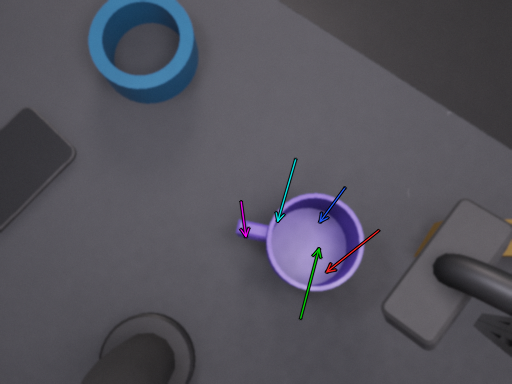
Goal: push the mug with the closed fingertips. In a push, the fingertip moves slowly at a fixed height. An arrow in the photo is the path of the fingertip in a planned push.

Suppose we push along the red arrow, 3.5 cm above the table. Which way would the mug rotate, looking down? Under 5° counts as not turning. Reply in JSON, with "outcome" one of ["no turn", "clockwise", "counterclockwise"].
{"outcome": "clockwise"}
